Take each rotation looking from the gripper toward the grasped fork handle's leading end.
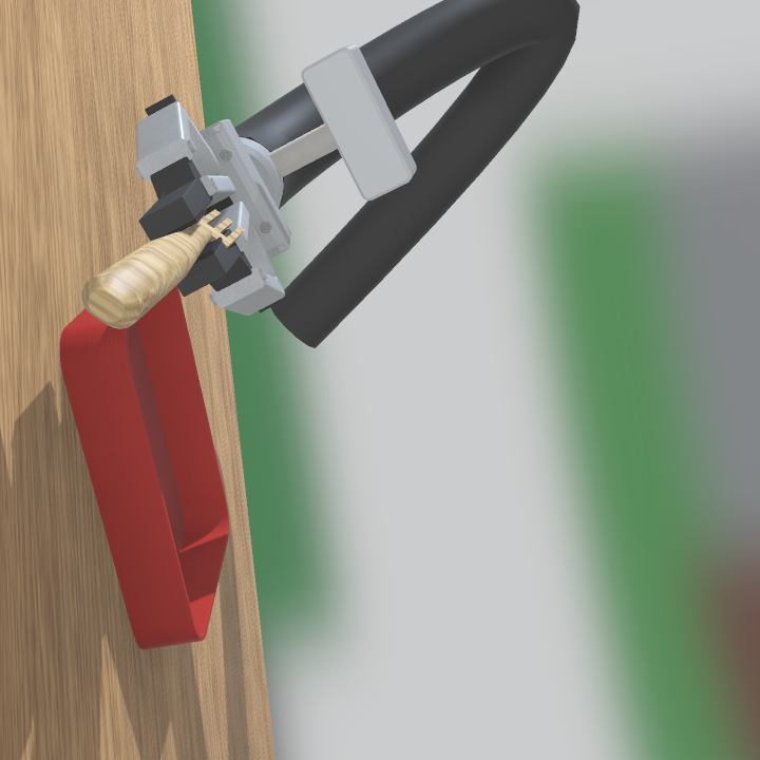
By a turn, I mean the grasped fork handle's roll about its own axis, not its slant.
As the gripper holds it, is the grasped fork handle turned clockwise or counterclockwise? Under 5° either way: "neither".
Clockwise
